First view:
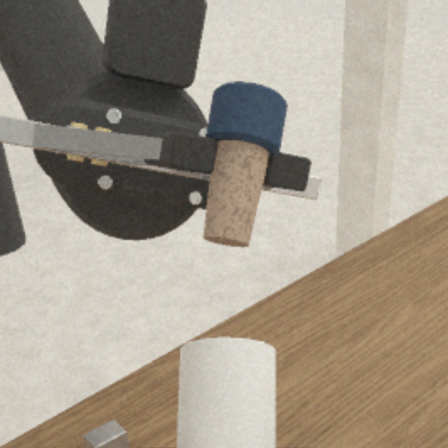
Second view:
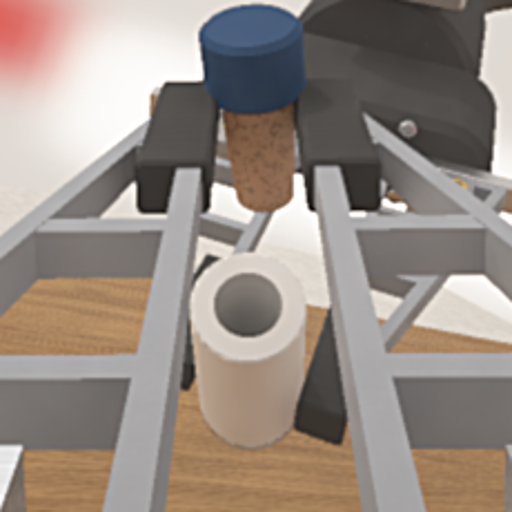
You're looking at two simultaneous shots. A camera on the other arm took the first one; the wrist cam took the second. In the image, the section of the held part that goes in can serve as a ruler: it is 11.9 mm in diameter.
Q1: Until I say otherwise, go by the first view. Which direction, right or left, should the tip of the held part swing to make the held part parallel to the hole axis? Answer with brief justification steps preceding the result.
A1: Tip at (225, 241)
30 mm back along its center line: (249, 107)
If it were straight, that would be at (228, 120)
The difference has a component of 20.1 px right
At about 4.43 px/mm, that's 20.1 / 4.43 = 4.5 mm
Its rear end leans asin(4.5 / 30) = 9° that way, so its tip points left
So: right
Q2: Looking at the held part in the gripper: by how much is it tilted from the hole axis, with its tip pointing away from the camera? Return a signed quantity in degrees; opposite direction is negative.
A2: 14
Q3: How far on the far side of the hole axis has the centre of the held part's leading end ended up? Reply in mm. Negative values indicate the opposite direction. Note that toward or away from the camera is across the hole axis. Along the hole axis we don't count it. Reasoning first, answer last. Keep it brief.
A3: The first view: tip at (225, 241), hole at (227, 349)
The second view: tip at (265, 193), hole at (247, 304)
Let g be the gap along the axis, d the offset away from the first view's camera, and s the offset to the right in the first view
s ≈ -0.9 mm
In the first view it looks 23.5 mm out along the axis: 0.97 g - 0.24 d = 23.5
In the second view it looks 17.4 mm out along the axis: 0.5 g - 0.81 d + 0.3 s = 17.4
Solving: g = 22.2 mm, d = -8.1 mm
So: -8.1
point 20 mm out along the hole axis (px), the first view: (229, 265)
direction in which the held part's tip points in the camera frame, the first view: [-0.17, 0.99, -0.01]
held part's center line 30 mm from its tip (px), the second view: (250, 38)
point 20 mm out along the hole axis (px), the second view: (245, 239)
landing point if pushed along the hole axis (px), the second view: (266, 266)
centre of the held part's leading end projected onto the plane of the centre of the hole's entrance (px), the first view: (224, 339)
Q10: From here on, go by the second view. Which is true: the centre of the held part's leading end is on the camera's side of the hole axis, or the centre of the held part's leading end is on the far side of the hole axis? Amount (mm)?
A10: far side, 7.4 mm
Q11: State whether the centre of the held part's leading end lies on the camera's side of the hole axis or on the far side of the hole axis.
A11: far side
